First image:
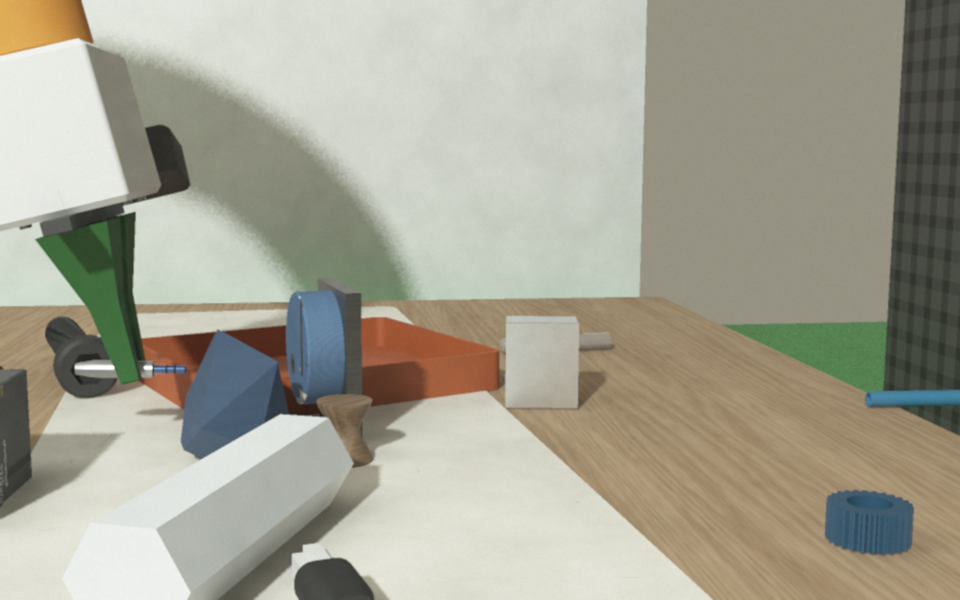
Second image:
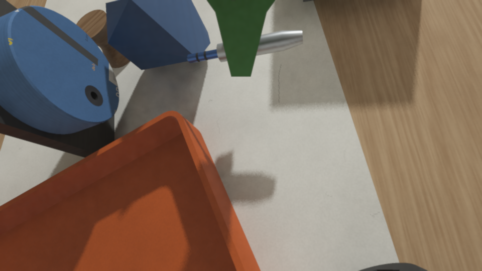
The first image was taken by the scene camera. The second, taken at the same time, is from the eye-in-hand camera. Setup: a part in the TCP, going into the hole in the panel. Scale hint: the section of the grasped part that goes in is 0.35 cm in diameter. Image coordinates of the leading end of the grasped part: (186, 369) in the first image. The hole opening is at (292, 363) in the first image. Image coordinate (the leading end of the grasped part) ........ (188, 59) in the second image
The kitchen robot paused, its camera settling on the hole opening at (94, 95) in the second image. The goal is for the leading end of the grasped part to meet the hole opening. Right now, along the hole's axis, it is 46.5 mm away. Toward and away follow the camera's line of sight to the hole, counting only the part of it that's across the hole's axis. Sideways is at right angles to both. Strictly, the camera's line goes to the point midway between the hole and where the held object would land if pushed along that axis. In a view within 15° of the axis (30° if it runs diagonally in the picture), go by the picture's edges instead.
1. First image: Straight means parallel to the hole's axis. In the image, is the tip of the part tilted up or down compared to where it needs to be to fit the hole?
down
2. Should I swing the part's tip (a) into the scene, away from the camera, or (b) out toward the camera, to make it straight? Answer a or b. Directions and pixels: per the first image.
a
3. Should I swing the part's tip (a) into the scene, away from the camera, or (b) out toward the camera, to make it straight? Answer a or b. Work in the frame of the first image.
a
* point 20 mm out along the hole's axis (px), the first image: (247, 366)
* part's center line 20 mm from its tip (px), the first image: (138, 369)
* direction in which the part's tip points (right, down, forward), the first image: [0.99, 0.01, 0.13]
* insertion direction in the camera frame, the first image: [0.94, -0.04, 0.35]
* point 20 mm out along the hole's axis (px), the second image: (133, 81)
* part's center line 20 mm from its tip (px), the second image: (234, 50)
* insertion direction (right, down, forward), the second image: [-0.94, 0.30, 0.14]
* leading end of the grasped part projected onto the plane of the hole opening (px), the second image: (93, 95)
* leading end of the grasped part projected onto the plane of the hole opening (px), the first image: (292, 362)
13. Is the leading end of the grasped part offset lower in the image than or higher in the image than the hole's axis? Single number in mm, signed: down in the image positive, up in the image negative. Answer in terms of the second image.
0
